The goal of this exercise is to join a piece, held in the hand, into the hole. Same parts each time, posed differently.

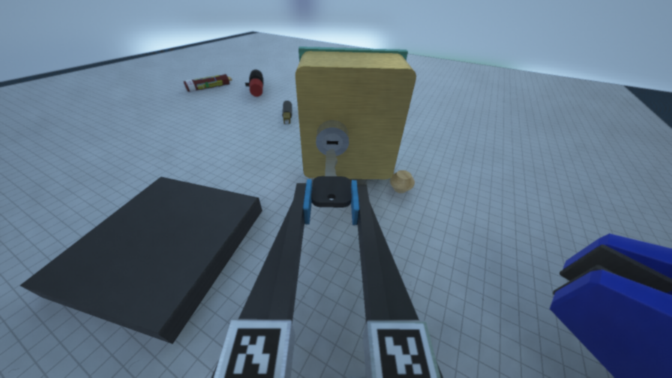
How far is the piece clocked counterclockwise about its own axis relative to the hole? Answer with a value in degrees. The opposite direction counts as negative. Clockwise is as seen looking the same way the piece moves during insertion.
0
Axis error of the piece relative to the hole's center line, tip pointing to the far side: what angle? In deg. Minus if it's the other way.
0
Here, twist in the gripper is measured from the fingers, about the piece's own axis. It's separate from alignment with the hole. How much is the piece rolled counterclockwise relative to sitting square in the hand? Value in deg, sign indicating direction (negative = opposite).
0
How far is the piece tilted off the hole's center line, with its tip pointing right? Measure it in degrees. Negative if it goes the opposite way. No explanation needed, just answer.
0
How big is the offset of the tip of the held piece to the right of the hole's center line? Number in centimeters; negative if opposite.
0.0
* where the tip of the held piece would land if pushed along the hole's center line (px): [332, 142]
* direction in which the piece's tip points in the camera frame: [0.00, -0.67, 0.74]

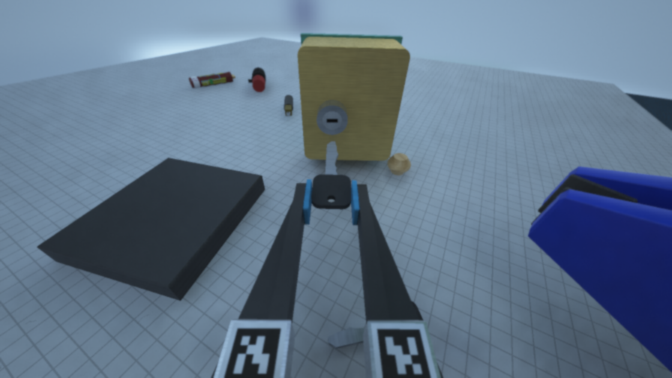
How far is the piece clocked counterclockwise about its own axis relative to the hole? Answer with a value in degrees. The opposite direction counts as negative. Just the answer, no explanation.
0
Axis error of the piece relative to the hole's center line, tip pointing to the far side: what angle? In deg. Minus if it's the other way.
-11
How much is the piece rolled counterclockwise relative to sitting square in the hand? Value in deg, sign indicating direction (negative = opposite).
0
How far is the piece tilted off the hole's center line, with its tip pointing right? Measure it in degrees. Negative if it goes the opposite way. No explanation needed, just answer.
1
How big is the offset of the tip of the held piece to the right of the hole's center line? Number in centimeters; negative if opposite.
0.1
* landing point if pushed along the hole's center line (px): [333, 122]
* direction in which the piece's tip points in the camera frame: [0.02, -0.78, 0.62]

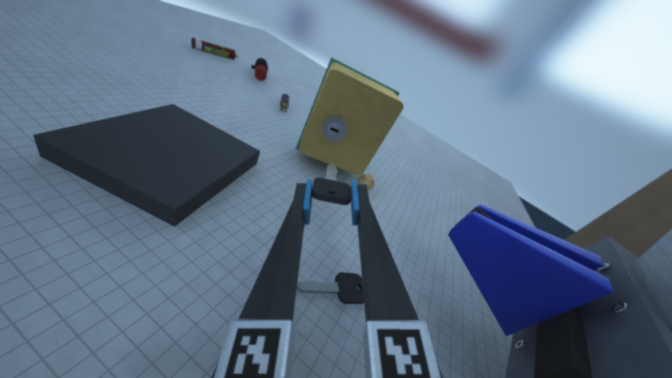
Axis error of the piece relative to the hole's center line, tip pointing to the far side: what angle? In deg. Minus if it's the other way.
12
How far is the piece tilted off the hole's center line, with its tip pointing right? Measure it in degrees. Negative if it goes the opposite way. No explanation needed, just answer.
1
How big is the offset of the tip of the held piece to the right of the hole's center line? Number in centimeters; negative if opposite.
-0.1
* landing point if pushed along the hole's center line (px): [333, 128]
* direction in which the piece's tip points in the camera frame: [0.01, -0.42, 0.91]

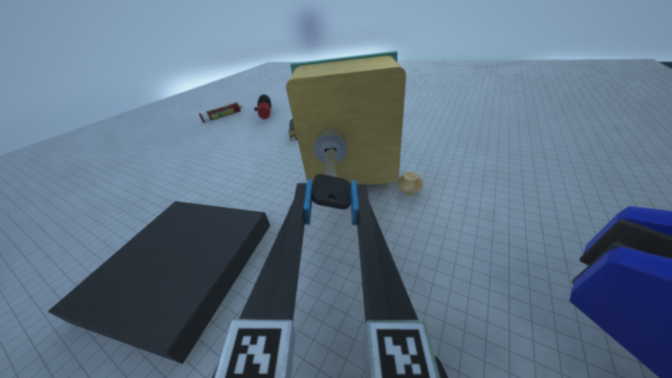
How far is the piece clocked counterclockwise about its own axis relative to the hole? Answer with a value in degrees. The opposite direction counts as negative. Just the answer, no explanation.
-21
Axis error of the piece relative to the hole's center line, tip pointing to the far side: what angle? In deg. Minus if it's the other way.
-4
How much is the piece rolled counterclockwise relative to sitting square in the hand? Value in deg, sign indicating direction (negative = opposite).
-14
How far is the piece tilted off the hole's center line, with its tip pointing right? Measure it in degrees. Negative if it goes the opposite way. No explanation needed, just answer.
-1
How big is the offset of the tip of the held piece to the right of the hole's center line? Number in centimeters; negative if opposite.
0.1
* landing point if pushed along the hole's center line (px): [332, 145]
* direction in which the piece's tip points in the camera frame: [0.00, -0.67, 0.74]

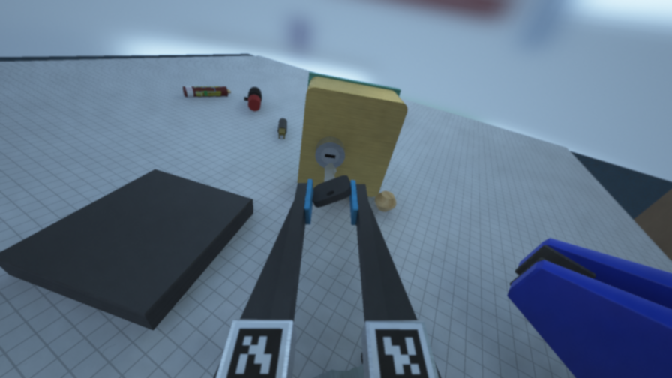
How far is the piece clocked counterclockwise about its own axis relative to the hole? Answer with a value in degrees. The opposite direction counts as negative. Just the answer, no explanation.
31
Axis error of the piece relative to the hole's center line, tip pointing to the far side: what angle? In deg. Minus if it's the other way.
9
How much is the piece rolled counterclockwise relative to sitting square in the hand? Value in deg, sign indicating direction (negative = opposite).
23
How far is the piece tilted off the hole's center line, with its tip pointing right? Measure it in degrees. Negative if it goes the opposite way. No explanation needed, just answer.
-1
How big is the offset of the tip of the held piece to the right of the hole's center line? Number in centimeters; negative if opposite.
0.1
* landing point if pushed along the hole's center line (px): [331, 150]
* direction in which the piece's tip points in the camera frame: [-0.03, -0.44, 0.90]

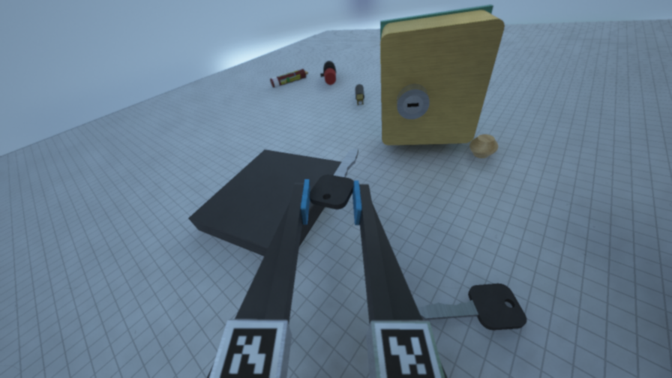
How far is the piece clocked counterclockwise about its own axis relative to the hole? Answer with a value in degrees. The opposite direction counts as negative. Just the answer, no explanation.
-1
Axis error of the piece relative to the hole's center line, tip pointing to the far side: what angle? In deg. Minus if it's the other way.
-1
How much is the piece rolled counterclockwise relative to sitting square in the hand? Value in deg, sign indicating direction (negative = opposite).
10
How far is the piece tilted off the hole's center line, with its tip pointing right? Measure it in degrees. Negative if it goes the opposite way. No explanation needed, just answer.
13
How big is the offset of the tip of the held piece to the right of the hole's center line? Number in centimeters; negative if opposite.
-3.4
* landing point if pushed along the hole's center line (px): [364, 115]
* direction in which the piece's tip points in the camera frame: [0.39, -0.66, 0.64]

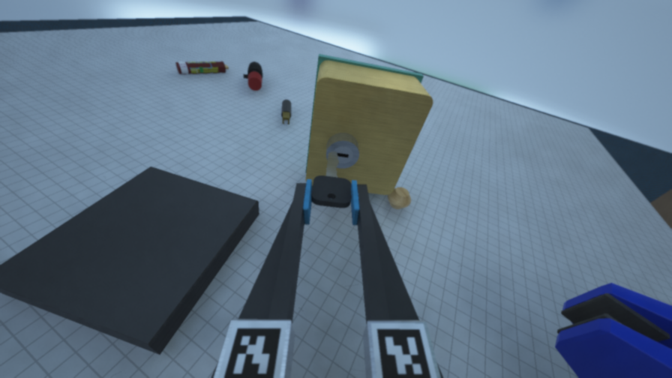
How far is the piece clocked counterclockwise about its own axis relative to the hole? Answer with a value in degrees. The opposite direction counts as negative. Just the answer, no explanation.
2
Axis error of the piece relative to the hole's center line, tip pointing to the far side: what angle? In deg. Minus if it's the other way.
3
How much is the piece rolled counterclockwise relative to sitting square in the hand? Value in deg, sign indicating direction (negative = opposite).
-6
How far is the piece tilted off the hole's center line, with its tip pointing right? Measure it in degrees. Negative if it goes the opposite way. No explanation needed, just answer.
2
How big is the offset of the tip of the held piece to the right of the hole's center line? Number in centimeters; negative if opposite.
-0.5
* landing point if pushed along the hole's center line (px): [334, 149]
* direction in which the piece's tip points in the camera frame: [0.03, -0.64, 0.77]

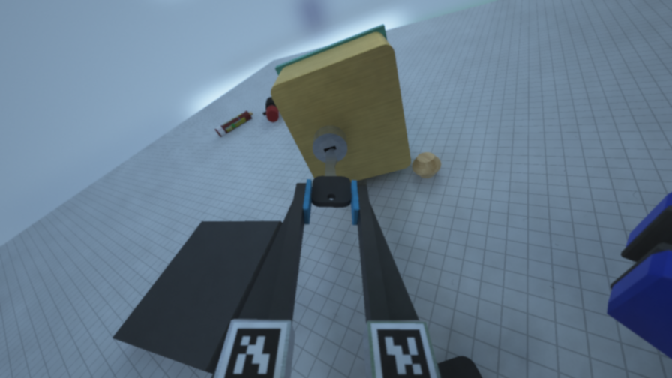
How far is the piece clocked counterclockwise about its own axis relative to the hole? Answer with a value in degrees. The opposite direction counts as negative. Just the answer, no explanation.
-20
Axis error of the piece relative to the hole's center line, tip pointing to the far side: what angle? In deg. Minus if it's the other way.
0
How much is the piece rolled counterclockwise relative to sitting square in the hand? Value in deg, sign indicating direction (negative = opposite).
0
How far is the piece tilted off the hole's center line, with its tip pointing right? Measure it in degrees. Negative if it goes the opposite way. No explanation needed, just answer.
0
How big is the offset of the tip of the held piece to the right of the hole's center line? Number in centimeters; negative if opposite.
0.1
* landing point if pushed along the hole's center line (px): [332, 150]
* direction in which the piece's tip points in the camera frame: [0.00, -0.67, 0.74]
